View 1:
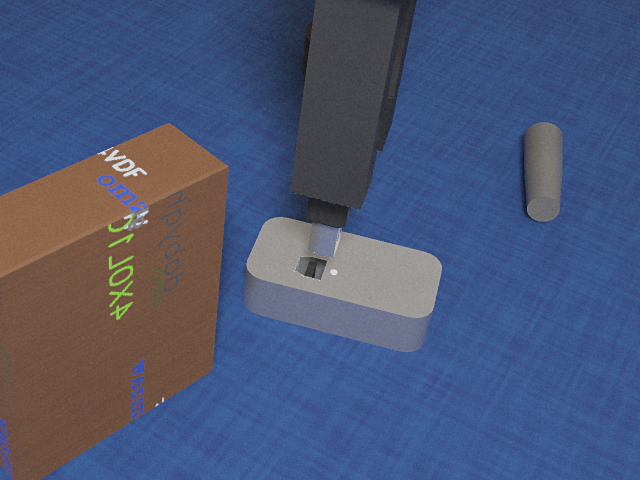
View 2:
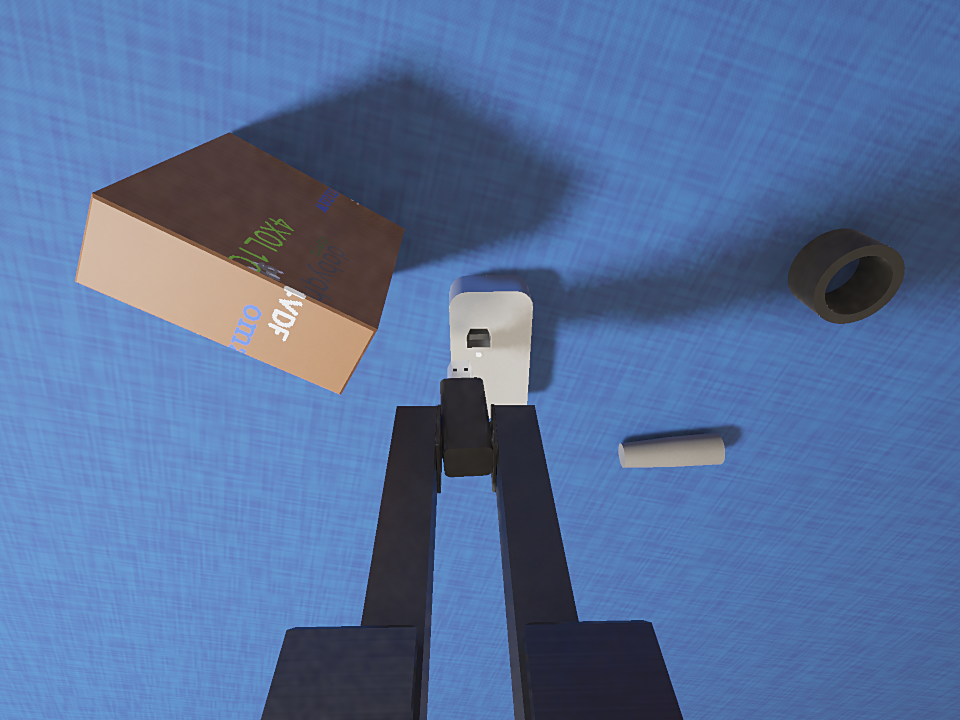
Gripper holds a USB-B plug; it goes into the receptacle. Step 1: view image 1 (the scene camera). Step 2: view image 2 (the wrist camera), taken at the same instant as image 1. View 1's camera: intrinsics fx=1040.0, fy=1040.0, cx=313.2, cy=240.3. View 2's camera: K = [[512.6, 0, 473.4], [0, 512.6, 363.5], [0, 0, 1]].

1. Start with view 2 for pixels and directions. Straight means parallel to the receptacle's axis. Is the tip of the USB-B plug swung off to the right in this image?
No.
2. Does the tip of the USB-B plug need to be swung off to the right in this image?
Yes.
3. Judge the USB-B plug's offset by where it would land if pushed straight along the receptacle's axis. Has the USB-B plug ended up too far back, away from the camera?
Yes
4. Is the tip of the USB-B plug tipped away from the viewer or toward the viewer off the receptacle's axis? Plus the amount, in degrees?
toward, 0.3 deg
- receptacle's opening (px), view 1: [310, 267]
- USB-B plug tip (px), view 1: [323, 246]
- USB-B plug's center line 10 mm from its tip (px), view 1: [328, 217]
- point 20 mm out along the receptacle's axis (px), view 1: [319, 213]
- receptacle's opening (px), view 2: [478, 338]
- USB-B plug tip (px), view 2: [459, 369]
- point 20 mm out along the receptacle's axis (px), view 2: [480, 369]
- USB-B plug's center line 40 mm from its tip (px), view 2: [467, 452]
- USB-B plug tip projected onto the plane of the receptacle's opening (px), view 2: [459, 346]
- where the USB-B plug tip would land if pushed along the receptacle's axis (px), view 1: [316, 285]
